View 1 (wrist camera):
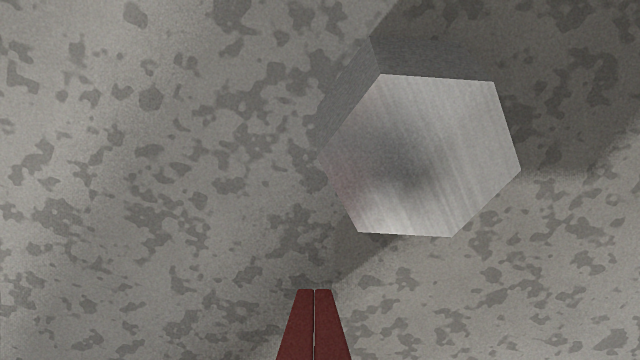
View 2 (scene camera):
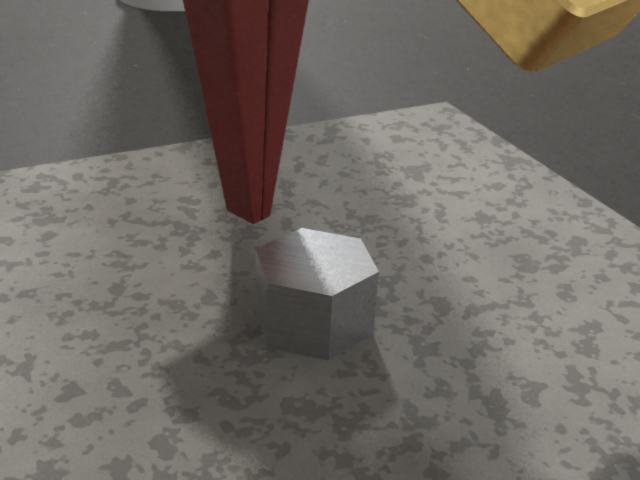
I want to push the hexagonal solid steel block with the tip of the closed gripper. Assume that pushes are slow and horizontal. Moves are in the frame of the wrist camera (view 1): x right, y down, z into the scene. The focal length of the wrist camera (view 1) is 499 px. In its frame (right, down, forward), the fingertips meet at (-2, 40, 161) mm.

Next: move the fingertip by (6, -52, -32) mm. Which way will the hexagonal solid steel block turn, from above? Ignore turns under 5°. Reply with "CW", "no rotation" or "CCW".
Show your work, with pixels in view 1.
The push goes from (314, 305) to (335, 136).
In view 1, it goes mostly up.
The center of mass is at (410, 135).
The push's line passes left of the center of mass.
Pushing up, left of the center of mass, turns it clockwise.
Answer: CW
